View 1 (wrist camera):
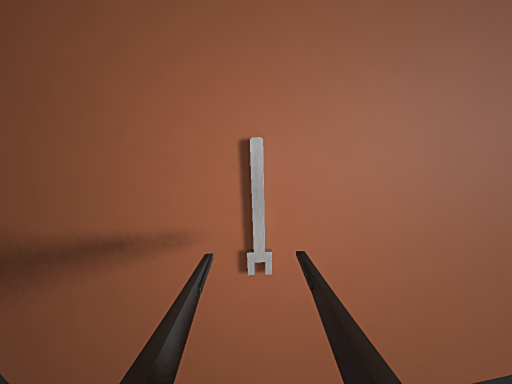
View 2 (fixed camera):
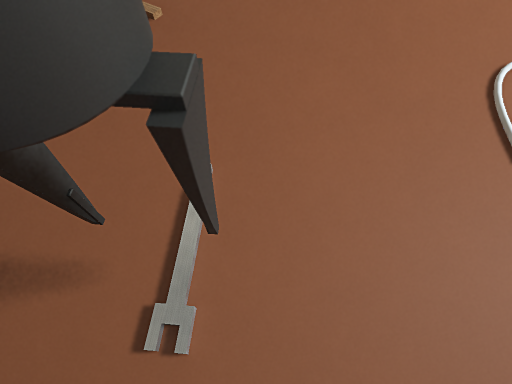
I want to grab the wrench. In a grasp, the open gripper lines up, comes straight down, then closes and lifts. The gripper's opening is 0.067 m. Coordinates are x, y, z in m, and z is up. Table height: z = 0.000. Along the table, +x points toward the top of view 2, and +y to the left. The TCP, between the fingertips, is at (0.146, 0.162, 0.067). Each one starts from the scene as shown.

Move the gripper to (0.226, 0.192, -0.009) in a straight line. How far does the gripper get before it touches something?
About 0.089 m

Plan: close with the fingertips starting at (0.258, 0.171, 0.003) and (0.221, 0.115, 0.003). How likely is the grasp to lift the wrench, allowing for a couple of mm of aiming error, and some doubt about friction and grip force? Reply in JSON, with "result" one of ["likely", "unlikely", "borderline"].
{"result": "unlikely"}

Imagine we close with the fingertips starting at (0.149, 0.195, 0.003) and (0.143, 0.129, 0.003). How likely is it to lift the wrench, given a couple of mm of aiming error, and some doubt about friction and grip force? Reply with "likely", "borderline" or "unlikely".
likely

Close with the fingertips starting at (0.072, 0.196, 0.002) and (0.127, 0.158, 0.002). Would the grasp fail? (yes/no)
yes

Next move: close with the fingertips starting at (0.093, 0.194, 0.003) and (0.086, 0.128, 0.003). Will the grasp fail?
No.

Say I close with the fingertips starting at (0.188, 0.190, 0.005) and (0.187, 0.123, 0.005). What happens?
It's held firmly, and lifts cleanly.

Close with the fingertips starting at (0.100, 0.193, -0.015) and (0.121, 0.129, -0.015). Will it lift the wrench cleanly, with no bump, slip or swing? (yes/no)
no

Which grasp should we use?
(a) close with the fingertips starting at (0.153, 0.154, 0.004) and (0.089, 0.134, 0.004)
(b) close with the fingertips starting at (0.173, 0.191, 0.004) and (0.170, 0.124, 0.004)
(b)

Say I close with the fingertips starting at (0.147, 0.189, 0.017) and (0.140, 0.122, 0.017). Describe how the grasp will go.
The fingers miss it, and close on air.

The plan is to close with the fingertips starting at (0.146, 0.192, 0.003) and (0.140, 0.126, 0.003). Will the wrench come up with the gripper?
Yes
